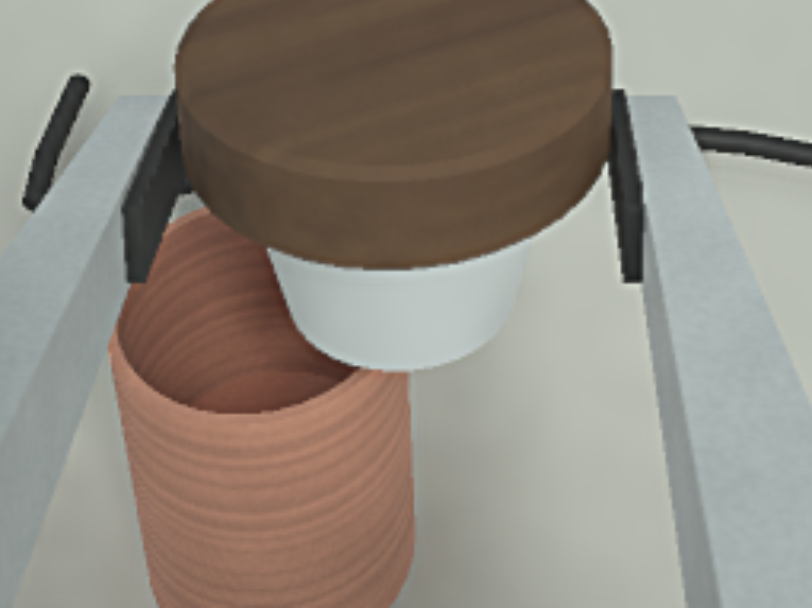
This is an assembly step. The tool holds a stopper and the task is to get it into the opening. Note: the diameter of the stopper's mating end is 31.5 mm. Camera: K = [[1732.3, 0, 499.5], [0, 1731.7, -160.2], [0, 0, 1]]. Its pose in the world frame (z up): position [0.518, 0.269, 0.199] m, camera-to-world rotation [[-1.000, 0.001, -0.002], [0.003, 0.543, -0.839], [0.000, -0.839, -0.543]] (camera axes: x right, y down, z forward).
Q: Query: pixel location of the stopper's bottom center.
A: (402, 290)

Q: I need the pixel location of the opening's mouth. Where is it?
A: (255, 301)

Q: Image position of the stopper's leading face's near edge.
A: (413, 369)

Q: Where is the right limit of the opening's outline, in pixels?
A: (393, 286)

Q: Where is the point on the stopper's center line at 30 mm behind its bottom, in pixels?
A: (395, 58)

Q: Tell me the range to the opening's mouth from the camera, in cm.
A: 21.0 cm

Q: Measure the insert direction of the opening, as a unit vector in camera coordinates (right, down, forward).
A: [0.00, 0.84, 0.54]

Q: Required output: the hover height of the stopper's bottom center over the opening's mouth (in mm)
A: 10.3 mm

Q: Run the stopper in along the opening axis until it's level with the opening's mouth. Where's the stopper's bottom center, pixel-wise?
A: (405, 354)

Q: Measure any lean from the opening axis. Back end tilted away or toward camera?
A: away

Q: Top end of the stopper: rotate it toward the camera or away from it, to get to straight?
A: Toward

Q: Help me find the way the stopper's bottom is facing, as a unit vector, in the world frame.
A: [0.00, 0.12, -0.99]

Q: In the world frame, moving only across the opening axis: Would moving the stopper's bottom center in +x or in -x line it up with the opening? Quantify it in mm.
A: +x, 17.7 mm

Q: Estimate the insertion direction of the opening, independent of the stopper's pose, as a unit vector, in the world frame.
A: [0.00, 0.00, -1.00]

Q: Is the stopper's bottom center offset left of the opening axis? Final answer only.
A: no

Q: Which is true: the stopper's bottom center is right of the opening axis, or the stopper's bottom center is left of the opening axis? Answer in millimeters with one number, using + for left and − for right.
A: -16.4

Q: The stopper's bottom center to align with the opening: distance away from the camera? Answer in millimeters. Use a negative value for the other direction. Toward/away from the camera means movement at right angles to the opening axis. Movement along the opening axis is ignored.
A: 10.3

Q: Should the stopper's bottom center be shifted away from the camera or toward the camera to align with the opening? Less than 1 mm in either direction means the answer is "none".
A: away

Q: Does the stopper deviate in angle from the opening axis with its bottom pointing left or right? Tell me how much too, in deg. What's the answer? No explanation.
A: left, 1°

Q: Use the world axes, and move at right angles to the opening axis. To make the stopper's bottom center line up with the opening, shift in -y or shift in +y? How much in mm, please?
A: -y, 7.9 mm
